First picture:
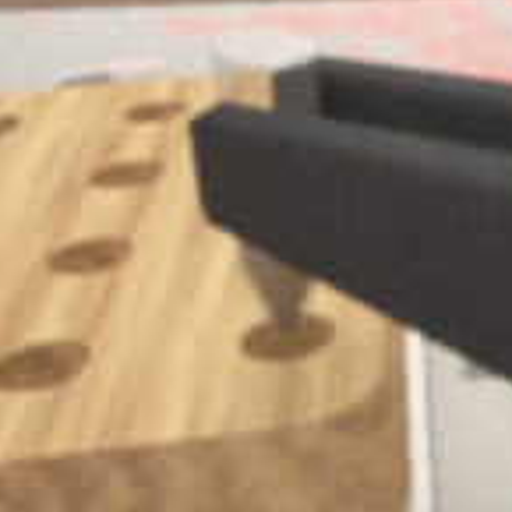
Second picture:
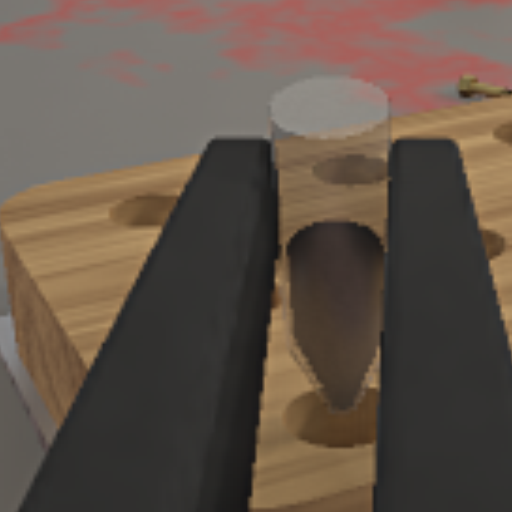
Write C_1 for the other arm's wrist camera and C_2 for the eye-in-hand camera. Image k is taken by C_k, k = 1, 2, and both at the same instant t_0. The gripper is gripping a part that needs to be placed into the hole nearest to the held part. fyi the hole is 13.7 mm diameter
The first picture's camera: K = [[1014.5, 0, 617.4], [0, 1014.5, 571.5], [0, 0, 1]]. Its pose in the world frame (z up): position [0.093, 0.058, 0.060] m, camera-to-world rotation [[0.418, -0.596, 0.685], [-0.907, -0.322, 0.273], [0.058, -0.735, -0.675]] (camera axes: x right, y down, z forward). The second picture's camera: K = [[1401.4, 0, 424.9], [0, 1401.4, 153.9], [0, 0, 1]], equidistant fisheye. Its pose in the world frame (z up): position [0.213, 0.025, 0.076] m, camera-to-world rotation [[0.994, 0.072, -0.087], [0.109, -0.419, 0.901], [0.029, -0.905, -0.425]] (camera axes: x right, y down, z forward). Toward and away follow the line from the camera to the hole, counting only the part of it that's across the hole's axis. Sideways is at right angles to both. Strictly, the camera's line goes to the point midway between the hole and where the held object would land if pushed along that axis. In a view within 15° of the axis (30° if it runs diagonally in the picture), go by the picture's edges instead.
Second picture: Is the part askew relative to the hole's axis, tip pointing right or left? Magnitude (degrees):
0 degrees

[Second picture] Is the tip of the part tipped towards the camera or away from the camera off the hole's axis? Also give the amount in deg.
12 degrees away

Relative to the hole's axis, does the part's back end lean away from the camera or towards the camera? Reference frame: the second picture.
towards

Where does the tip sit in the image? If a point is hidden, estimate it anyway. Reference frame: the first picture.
(285, 331)

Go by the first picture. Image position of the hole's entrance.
(288, 336)

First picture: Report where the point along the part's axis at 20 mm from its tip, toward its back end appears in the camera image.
(274, 198)

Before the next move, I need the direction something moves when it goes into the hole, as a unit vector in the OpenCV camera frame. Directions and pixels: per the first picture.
[0.03, 0.73, 0.69]

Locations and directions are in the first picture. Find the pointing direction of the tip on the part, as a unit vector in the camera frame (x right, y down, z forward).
[-0.17, 0.68, 0.71]

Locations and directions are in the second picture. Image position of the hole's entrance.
(343, 415)

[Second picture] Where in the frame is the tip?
(342, 407)

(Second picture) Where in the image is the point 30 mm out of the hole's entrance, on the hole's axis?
(331, 162)

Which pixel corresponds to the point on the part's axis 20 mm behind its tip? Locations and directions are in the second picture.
(335, 264)

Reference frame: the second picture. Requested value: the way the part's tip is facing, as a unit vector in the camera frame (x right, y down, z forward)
[0.00, 0.84, 0.53]

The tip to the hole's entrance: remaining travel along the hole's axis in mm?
0.8 mm

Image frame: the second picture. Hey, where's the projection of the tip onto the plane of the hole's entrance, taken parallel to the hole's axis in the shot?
(342, 414)

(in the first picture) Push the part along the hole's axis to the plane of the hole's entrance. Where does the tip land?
(286, 336)
